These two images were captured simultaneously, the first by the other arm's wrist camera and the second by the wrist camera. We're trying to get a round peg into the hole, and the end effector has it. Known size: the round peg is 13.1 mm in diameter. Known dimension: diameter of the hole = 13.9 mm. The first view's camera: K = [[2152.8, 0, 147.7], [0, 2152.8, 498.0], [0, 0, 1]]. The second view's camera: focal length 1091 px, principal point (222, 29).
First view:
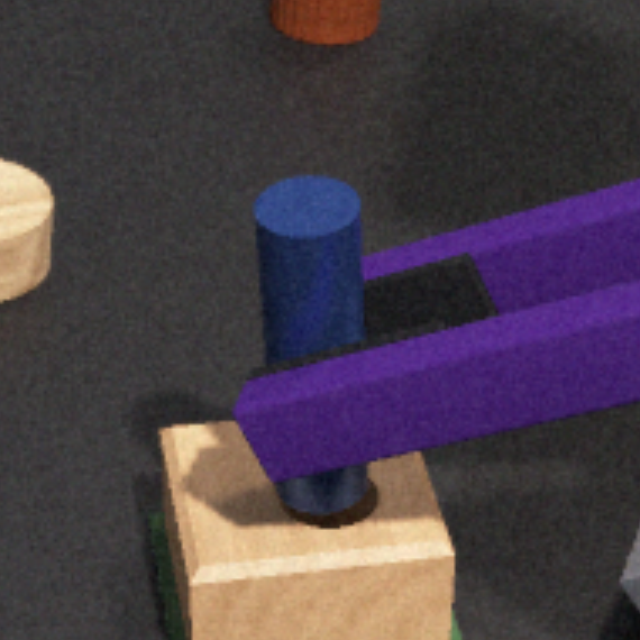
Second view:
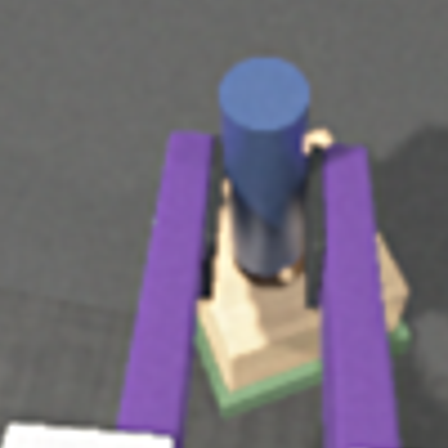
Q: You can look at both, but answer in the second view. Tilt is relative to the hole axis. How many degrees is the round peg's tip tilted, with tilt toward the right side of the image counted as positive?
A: 3°

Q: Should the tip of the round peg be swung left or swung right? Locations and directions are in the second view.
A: It should be swung left.

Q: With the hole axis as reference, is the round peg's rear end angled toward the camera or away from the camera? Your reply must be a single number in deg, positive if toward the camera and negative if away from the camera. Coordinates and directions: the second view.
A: -2

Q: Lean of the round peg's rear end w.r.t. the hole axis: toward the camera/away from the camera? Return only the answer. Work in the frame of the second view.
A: Away

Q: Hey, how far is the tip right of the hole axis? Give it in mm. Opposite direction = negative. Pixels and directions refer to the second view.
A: -0.9
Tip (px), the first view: (321, 481)
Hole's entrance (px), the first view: (328, 495)
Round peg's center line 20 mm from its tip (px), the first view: (315, 367)
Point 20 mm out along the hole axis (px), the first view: (329, 380)
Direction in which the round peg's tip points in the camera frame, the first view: [0.09, 0.74, 0.67]
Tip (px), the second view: (266, 241)
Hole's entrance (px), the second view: (269, 253)
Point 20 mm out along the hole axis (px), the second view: (275, 201)
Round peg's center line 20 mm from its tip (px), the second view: (265, 183)
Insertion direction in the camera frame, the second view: [-0.01, 0.60, 0.80]
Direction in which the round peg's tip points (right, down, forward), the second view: [0.04, 0.63, 0.78]
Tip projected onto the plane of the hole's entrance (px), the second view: (265, 249)
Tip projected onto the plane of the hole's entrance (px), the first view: (321, 498)

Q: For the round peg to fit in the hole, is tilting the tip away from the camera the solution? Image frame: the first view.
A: No

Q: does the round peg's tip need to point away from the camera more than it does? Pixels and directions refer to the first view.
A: no
